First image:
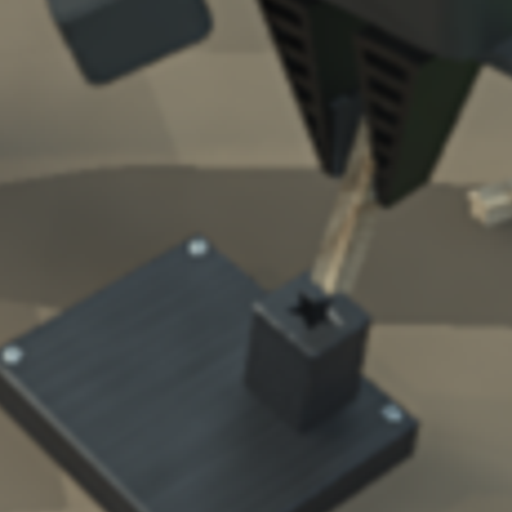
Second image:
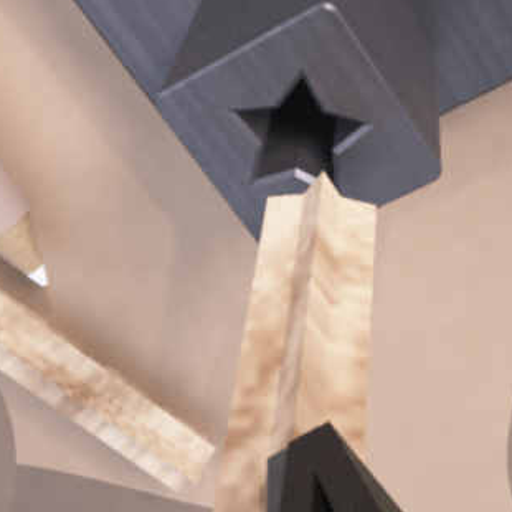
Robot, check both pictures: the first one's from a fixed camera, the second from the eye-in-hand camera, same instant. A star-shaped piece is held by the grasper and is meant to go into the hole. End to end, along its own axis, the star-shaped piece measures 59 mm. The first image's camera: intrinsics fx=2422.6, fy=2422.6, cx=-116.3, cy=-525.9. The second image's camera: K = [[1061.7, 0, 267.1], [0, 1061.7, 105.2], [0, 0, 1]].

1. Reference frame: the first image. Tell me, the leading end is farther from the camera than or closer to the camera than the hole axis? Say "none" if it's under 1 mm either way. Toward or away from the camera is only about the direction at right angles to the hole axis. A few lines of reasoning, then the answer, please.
The first image: leading end at [331, 281], hole at [313, 310]
The second image: leading end at [321, 215], hole at [297, 139]
Let g be the gap along the axis, d the offset away from the first image's camera, and s the offset to the right in the first image
s ≈ 3.5 mm
In the first image it looks 8.2 mm out along the axis: 0.72 g + 0.69 d = 8.2
In the second image it looks 3.9 mm across the axis (right is positive): 0.98 d - 0.19 s = 3.9
Solving: g = 6.9 mm, d = 4.7 mm
Answer: farther

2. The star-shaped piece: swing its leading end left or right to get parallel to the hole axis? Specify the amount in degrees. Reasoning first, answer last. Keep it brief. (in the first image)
Leading end at [331, 281]
30 mm back along its center line: [360, 196]
If it were straight, that would be at [345, 196]
The difference has a component of 14.0 px right
At about 3.9 px/mm, that's 14.0 / 3.9 = 3.6 mm
Its tail end leans asin(3.6 / 30) = 7° that way, so its leading end points left
Answer: 7° right

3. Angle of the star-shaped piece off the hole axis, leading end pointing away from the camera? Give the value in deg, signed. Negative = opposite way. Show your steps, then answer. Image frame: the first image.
Leading end at [331, 281]
30 mm back along its center line: [360, 196]
If it were straight, that would be at [345, 196]
The difference has a component of 3.8 px farther from the camera
At about 2.58 px/mm, that's 3.8 / 2.58 = 1.5 mm
Its tail end leans asin(1.5 / 30) = 3° that way, so its leading end points closer to the camera
Answer: -3

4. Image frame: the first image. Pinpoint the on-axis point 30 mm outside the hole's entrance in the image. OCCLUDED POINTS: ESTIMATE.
[327, 225]

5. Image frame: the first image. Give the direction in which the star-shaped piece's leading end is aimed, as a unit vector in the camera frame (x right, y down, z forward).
[-0.17, 0.89, 0.42]

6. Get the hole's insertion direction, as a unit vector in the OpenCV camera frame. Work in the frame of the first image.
[-0.04, 0.90, 0.44]

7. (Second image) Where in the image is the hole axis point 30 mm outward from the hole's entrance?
[262, 318]

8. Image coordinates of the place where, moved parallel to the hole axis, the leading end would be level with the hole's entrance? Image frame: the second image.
[326, 179]

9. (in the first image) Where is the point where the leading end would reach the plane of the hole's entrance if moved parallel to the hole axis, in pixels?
[328, 300]

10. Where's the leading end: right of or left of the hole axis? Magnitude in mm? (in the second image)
3.7 mm right

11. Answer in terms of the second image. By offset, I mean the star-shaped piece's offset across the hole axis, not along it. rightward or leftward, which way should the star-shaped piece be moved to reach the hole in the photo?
leftward
